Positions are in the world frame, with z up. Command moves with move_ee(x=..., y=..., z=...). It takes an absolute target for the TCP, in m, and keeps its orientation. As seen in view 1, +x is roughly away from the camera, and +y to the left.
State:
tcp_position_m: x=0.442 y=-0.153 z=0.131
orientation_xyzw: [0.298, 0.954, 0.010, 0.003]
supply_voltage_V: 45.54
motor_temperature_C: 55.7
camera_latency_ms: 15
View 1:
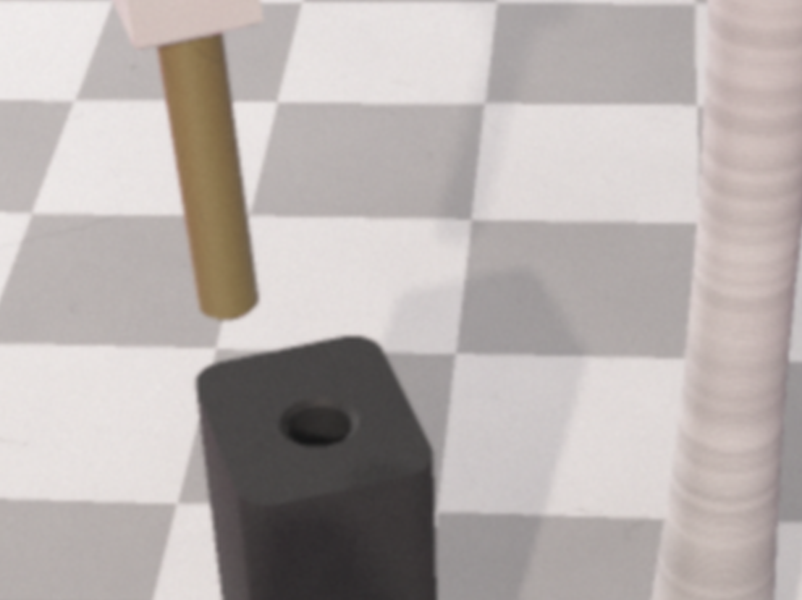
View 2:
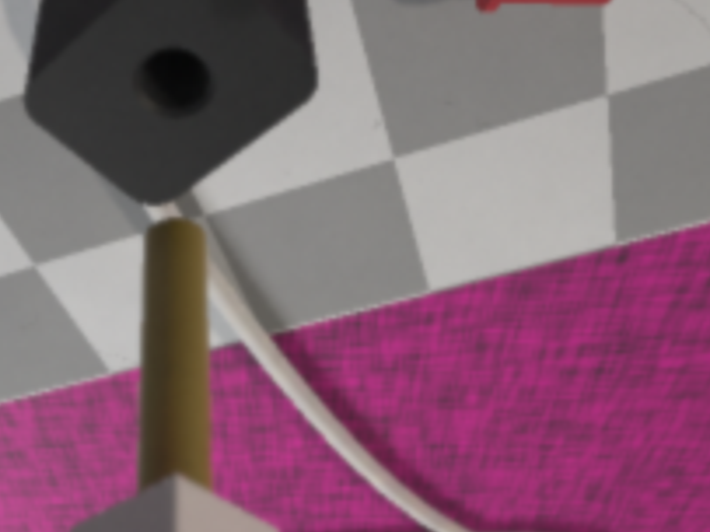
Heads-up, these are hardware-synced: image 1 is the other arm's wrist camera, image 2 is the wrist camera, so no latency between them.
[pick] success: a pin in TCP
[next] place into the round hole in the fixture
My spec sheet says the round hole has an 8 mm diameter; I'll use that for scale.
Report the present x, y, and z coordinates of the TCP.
x=0.442 y=-0.153 z=0.131

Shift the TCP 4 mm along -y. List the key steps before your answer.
Now at x=0.442 y=-0.153 z=0.131
Move by x=0.000 y=-0.004 z=0.000
x: 0.442 + 0.000 = 0.442
y: -0.153 - 0.004 = -0.157
z: 0.131 + 0.000 = 0.131
Answer: move_ee(x=0.442, y=-0.157, z=0.131)
